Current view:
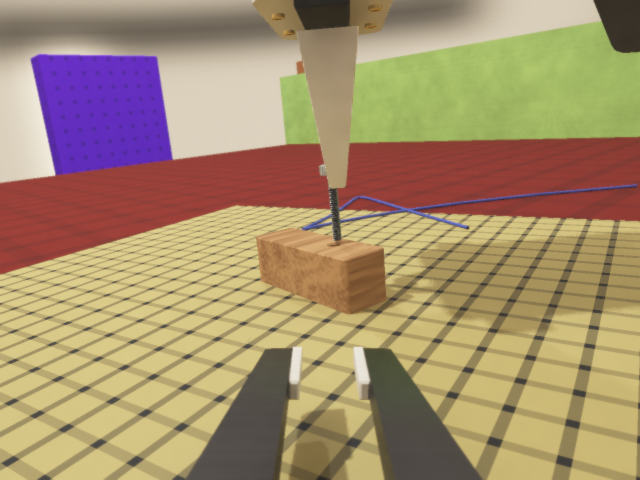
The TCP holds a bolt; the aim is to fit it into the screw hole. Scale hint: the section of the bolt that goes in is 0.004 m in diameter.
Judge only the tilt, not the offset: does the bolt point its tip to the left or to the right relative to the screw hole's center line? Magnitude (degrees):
Right, 1°

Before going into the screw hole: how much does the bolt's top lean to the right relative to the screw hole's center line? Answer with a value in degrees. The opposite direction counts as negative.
-1

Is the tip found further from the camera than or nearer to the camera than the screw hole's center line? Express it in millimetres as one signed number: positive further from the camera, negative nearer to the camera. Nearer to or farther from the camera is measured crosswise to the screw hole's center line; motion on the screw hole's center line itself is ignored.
+2.4
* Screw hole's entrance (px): (333, 244)
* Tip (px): (337, 240)
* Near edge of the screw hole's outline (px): (334, 246)
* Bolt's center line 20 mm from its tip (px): (333, 193)
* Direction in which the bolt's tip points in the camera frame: [0.10, 0.96, 0.26]
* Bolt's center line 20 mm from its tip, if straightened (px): (334, 193)
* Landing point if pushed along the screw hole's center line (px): (337, 242)
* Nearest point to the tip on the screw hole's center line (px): (333, 241)
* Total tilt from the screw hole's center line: 1°
